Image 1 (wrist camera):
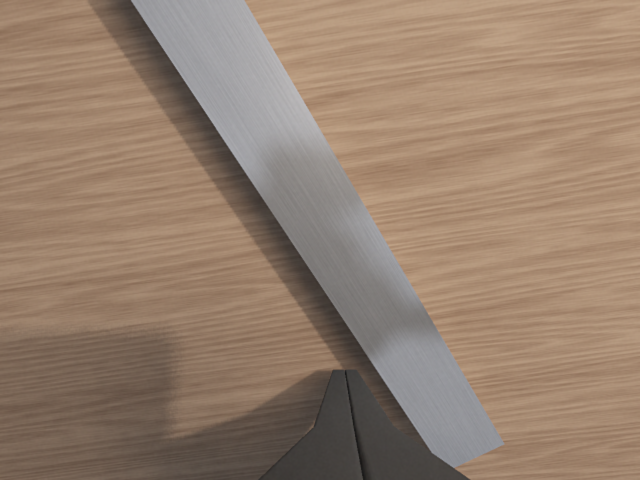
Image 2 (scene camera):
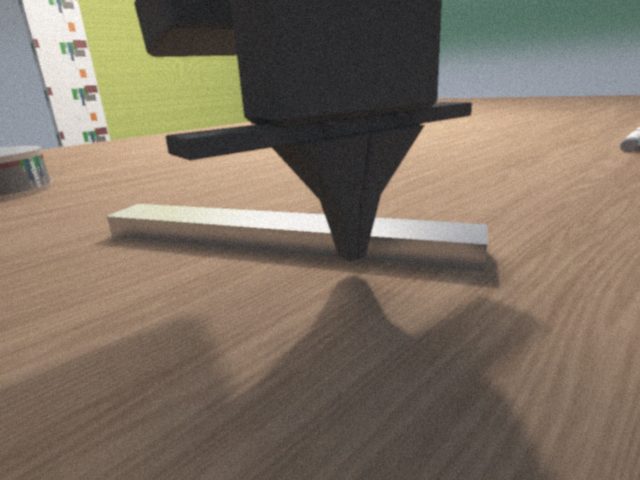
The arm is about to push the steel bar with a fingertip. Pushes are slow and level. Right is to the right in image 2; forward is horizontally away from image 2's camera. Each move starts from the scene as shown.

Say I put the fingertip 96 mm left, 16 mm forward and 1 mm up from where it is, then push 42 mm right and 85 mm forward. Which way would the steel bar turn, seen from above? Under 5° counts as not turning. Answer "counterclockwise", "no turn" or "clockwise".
clockwise

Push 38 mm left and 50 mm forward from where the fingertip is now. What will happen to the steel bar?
It slides, and turns counterclockwise by about 15° (seen from above).

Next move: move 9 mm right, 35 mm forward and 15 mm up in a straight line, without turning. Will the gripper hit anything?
Yes
